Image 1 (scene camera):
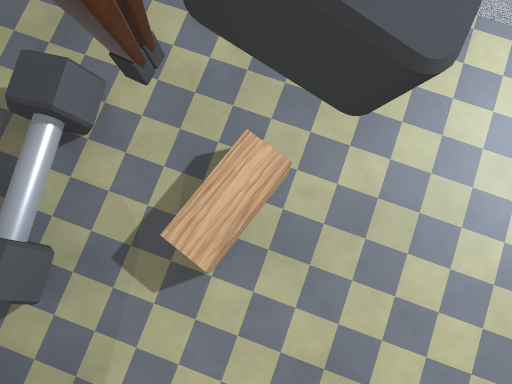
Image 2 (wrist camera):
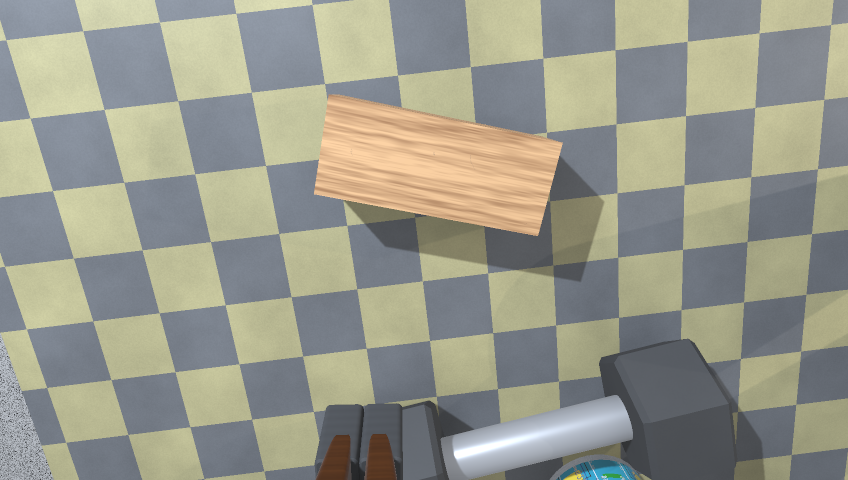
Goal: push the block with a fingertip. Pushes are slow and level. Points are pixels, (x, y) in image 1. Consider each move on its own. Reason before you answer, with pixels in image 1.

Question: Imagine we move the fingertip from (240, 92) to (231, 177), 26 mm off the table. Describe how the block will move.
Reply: Center of mass: (228, 202)
The line of the push goes through the center of mass.
The fingertip meets that side 58° from head-on, so it slides along it, and the force ends up left of the center of mass.
That turns it clockwise.
Answer: It slides, and turns clockwise by about 15° (seen from above).

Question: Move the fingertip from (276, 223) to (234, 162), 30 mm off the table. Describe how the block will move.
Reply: Center of mass: (228, 202)
Looking along the push, its line passes 21 mm right of the center of mass.
Pushing on the right turns it counterclockwise.
Answer: It slides, and turns counterclockwise by about 40° (seen from above).

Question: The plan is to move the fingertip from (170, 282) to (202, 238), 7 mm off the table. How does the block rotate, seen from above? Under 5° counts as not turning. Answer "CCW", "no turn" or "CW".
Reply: Center of mass: (228, 202)
Looking along the push, its line passes 1 mm left of the center of mass.
That leaves almost no lever to turn it.
Answer: no turn

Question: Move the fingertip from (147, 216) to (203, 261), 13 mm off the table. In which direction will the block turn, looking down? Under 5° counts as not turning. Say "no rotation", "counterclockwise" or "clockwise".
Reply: Center of mass: (228, 202)
Looking along the push, its line passes 50 mm right of the center of mass.
Pushing on the right turns it counterclockwise.
Answer: counterclockwise

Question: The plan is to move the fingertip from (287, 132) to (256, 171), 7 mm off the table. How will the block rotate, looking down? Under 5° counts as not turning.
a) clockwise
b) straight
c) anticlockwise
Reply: Center of mass: (228, 202)
The line of the push goes through the center of mass.
That leaves almost no lever to turn it.
Answer: b

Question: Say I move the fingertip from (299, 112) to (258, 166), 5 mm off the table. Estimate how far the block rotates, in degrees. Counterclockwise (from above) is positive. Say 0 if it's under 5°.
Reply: Center of mass: (228, 202)
The line of the push goes through the center of mass.
That leaves almost no lever to turn it.
Answer: 0
